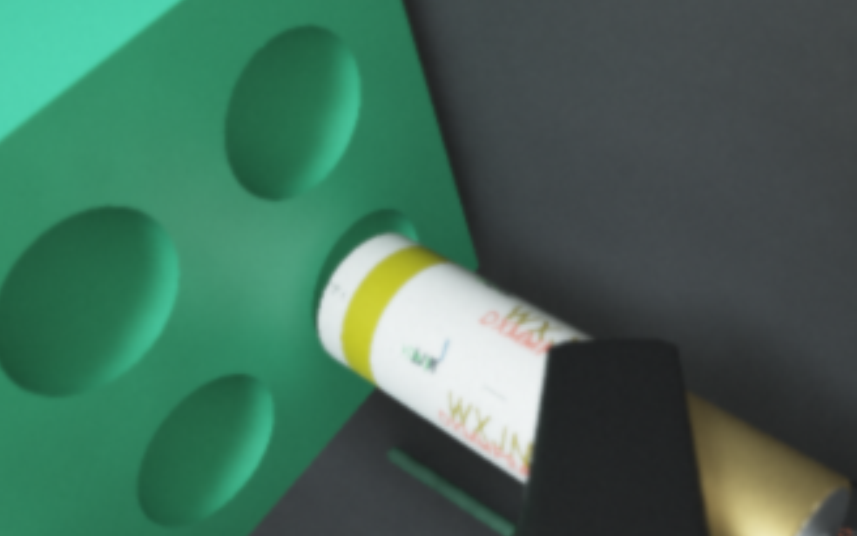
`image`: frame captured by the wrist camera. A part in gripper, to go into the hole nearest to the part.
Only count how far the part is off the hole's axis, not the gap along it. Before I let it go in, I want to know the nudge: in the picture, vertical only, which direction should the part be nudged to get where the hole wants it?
Up

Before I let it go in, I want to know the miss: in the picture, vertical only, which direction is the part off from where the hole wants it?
Down

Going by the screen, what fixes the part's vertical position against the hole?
Bring it higher

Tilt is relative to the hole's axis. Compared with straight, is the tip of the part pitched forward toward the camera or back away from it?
The tip is pitched back away from the camera.

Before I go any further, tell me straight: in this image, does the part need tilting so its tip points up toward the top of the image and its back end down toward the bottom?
No

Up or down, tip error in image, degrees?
Up 3.5°
